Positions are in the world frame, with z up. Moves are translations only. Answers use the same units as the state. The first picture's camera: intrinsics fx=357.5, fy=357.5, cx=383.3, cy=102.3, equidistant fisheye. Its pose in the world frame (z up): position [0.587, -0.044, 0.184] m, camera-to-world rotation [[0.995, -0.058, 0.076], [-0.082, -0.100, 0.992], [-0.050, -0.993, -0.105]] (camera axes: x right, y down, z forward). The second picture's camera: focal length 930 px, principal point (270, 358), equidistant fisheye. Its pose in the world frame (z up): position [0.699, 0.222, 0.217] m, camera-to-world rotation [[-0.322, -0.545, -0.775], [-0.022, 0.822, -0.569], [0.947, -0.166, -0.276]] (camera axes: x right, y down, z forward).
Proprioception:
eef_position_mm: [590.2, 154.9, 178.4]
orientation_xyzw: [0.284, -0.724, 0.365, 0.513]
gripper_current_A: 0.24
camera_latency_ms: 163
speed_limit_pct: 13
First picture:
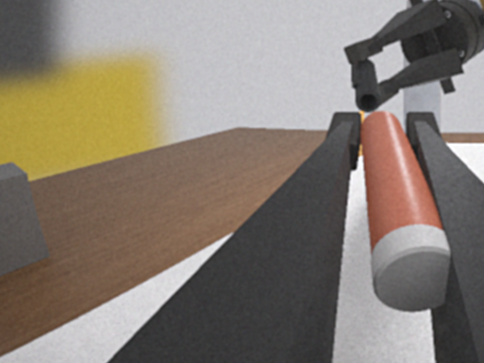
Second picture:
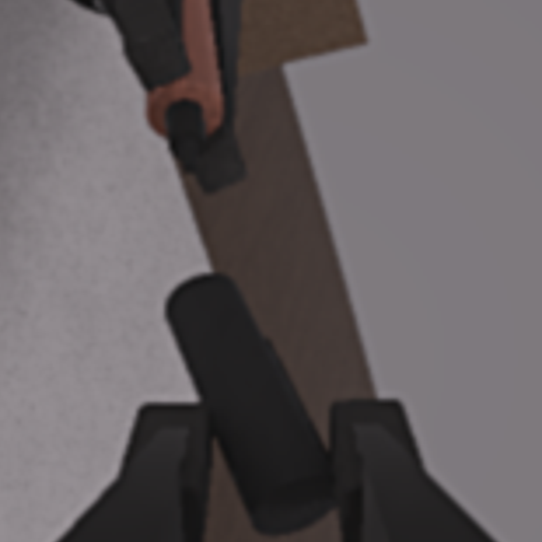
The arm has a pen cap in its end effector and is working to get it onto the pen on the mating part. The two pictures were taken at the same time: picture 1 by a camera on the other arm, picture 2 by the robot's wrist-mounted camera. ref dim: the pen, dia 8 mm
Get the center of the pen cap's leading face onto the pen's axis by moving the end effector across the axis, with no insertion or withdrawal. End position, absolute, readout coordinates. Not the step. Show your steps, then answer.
Now at [590.2, 154.9, 178.4]
Move by [2.5, -0.1, 0.9]
x: 590.2 + 2.5 = 592.7
y: 154.9 - 0.1 = 154.8
z: 178.4 + 0.9 = 179.3
So: [592.7, 154.8, 179.3]
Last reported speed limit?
13%
